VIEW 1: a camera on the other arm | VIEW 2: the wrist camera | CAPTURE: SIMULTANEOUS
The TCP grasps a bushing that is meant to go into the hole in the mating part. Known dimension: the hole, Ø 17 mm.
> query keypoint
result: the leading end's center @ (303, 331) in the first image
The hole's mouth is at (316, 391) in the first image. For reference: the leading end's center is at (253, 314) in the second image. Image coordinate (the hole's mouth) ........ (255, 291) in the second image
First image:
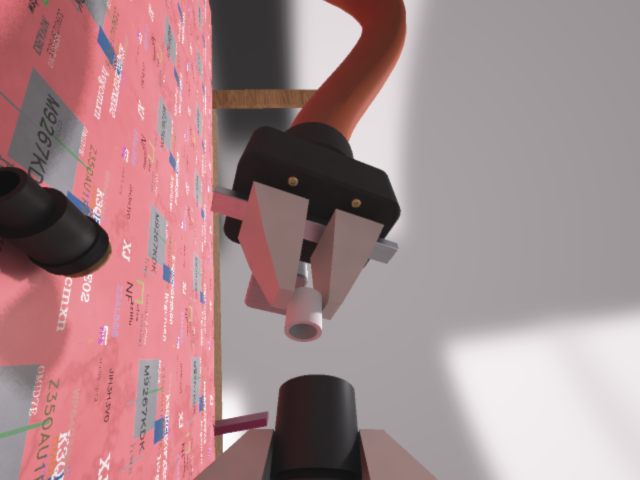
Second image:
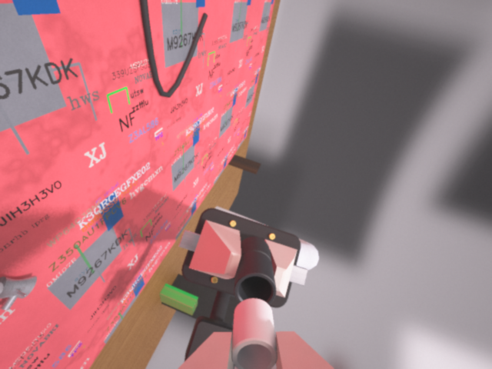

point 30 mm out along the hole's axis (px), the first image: (317, 305)
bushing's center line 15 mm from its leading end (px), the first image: (304, 300)
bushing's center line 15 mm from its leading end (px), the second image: (254, 353)
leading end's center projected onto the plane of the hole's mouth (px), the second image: (252, 271)
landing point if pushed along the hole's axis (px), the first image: (299, 405)
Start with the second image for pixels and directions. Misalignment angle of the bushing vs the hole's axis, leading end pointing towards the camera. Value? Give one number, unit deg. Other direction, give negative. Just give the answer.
0
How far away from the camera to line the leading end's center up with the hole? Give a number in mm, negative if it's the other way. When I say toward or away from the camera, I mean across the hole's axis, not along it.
11.8
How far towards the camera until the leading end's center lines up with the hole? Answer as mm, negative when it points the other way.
-11.8
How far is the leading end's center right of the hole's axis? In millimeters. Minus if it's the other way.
-1.2
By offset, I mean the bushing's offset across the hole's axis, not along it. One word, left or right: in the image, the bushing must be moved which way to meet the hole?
right
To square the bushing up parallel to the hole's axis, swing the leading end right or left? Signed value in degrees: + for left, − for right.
0
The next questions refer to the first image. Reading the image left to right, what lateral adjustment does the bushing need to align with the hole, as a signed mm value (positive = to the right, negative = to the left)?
+5.1 mm
